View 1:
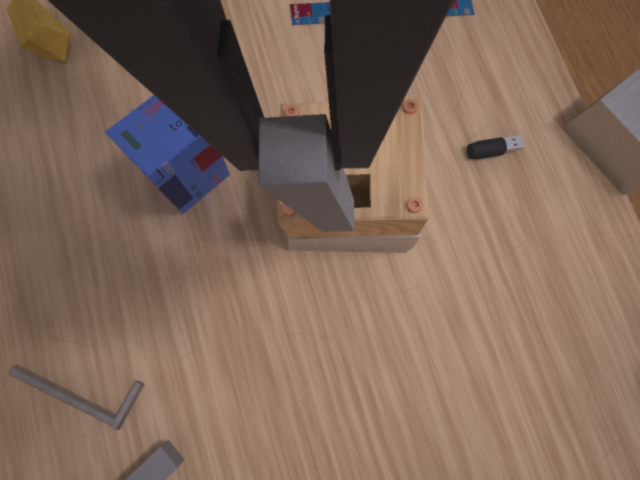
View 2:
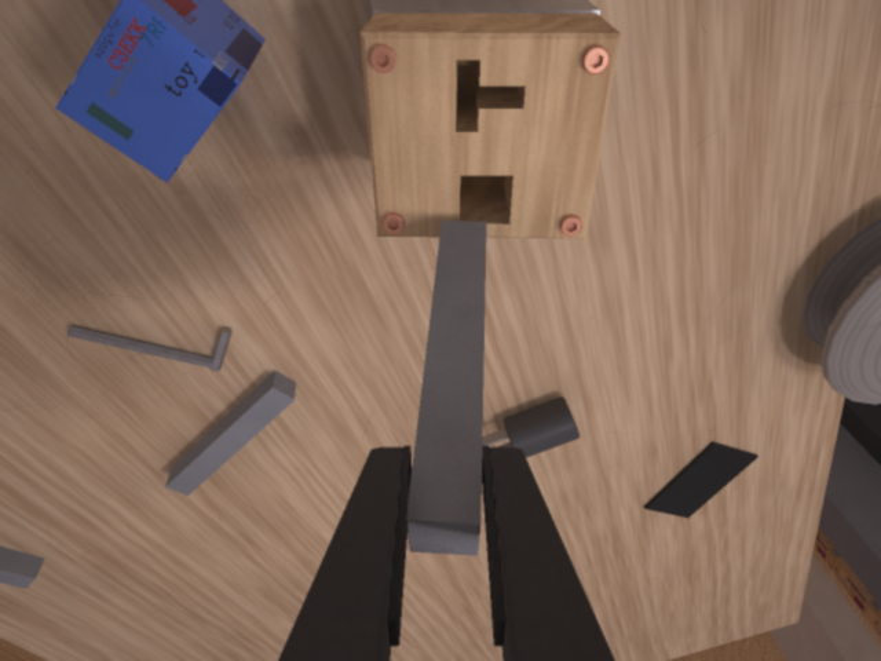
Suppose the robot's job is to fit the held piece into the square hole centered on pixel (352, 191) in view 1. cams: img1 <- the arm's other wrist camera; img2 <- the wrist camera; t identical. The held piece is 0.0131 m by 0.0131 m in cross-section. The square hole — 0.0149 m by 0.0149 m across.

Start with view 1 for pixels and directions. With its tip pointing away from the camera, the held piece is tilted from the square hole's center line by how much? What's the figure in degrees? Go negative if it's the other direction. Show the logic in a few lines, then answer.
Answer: Tip at (338, 215)
50 mm back along its center line: (321, 192)
If it were straight, that would be at (327, 170)
The difference has a component of 20.4 px nearer to the camera
At about 3.23 px/mm, that's 20.4 / 3.23 = 6.3 mm
Its back end leans asin(6.3 / 50) = 7° that way, so its tip points further from the camera
Answer: 7

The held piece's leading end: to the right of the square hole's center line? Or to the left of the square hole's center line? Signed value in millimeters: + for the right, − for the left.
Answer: -7.5

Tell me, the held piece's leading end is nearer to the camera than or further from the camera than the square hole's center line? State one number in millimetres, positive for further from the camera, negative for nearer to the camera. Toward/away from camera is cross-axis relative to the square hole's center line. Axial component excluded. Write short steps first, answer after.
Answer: View 1: tip at (338, 215), square hole at (352, 191)
View 2: tip at (463, 239), square hole at (485, 200)
Let g be the gap along the axis, d the offset away from view 1's camera, and s the offset to the right in view 1
s ≈ -7.5 mm
In view 1 it looks -9.7 mm out along the axis: 0.33 g + 0.94 d + 0.06 s = -9.7
In view 2 it looks 10.7 mm out along the axis: 0.41 g - 0.91 d - 0.02 s = 10.7
Solving: g = 2.2 mm, d = -10.6 mm
Answer: -10.6

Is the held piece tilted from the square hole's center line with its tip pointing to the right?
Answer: Yes
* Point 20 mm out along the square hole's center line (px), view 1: (351, 173)
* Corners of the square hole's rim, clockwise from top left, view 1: (335, 174), (370, 173), (370, 207), (335, 208)
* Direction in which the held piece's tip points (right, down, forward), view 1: [0.13, 0.07, 0.99]
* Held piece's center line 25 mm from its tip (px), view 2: (460, 294)
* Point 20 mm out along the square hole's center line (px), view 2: (487, 232)
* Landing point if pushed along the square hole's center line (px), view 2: (463, 235)
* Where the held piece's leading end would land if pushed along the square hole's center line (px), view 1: (338, 217)

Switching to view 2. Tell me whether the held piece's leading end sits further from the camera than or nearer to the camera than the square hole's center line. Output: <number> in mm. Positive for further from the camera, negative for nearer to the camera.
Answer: 11.1

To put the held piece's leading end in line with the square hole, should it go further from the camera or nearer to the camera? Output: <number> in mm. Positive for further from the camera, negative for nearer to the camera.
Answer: -11.1
